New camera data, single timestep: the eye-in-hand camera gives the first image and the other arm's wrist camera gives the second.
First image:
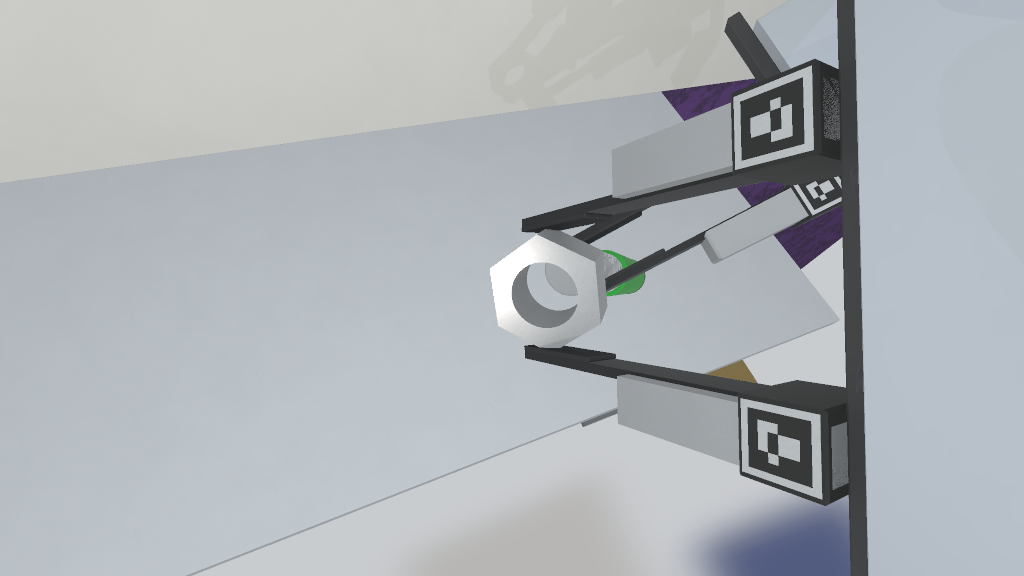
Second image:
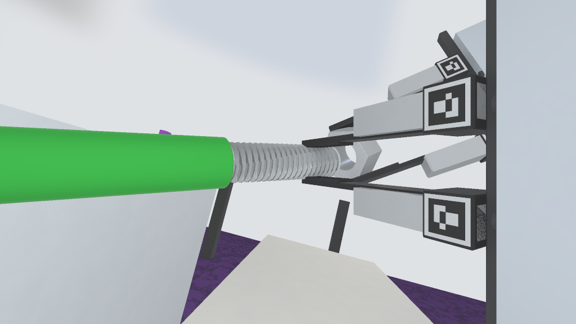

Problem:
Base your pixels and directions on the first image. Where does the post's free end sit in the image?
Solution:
(569, 268)
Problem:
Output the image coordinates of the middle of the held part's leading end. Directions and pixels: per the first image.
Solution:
(556, 281)
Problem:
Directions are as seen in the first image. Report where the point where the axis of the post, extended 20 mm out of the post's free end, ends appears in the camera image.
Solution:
(556, 267)
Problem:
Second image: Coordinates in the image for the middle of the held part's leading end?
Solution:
(342, 155)
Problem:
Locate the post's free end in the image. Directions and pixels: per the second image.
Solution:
(329, 161)
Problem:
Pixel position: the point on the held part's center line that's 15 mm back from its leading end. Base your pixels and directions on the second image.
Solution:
(353, 151)
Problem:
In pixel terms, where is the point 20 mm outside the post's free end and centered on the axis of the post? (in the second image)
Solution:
(348, 161)
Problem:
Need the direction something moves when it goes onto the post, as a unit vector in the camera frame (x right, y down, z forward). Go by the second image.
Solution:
[-0.82, 0.01, -0.58]
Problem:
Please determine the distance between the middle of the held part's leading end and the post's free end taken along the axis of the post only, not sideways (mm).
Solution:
17.6
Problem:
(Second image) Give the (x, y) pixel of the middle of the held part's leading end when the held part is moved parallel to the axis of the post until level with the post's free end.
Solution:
(326, 155)
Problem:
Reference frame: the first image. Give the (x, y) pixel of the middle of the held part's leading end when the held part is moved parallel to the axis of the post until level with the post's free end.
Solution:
(567, 281)
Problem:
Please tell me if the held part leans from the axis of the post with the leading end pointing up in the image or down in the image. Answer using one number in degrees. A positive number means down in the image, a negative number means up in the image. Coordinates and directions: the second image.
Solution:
15
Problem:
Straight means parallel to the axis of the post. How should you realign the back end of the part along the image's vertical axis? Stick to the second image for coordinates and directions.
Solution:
Tilt it down
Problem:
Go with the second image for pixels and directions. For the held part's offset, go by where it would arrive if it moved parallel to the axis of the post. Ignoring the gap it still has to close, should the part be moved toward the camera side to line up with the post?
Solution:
Yes
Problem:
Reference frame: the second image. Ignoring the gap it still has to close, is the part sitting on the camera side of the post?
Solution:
No
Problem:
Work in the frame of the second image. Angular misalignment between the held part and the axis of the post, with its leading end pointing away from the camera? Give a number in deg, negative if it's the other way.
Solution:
-5
